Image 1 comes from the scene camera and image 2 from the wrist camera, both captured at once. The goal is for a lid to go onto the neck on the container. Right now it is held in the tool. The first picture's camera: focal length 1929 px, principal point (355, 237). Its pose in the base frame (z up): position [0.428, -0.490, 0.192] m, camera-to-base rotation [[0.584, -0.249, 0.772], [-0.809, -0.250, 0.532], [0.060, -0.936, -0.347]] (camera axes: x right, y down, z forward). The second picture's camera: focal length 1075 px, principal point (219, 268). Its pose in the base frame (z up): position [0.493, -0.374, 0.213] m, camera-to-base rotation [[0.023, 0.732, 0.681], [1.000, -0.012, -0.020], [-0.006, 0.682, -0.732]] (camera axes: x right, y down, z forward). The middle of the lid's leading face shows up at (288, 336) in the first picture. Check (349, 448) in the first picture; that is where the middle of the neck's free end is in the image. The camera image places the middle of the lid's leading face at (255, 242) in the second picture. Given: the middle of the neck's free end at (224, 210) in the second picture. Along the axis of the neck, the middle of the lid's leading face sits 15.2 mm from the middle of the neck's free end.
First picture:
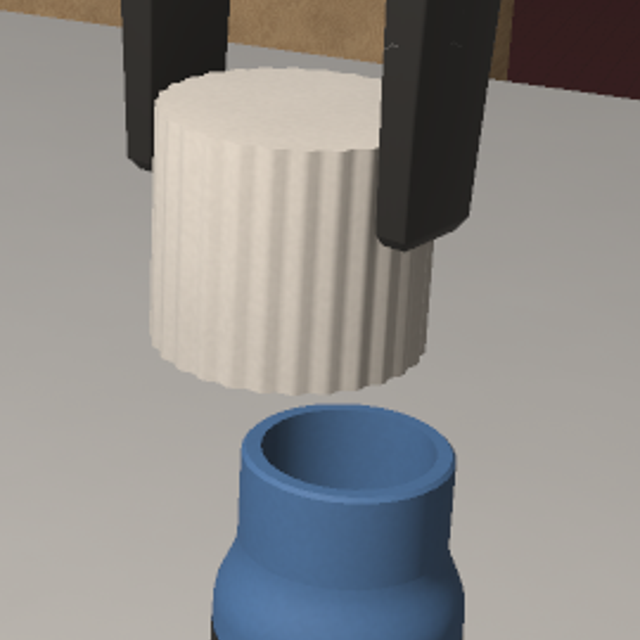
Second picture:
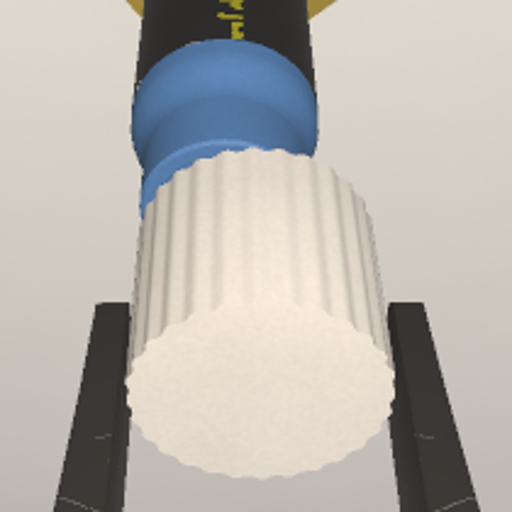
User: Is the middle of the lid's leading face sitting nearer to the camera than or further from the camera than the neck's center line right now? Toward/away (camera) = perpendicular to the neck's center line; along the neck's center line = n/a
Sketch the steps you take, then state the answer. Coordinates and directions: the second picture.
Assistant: The second picture: leading end at (255, 242), neck at (224, 210)
The first picture: leading end at (288, 336), neck at (349, 448)
Let g be the gap along the axis, d the offset away from the second picture's camera, and s the offset to the right in the second picture
s ≈ 4.3 mm
In the second picture it looks 4.1 mm out along the axis: 0.64 g + 0.77 d - 0.02 s = 4.1
In the first picture it looks 12.0 mm out along the axis: 0.89 g + 0.37 d + 0.25 s = 12.0
Solving: g = 15.3 mm, d = -7.3 mm
=> nearer
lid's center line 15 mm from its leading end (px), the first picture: (294, 210)
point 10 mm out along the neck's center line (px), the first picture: (354, 370)
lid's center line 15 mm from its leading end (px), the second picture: (257, 323)
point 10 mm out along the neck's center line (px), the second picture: (224, 256)
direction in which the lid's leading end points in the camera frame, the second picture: [0.00, -0.68, 0.73]
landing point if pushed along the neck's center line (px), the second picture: (253, 171)
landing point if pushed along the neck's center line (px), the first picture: (281, 457)
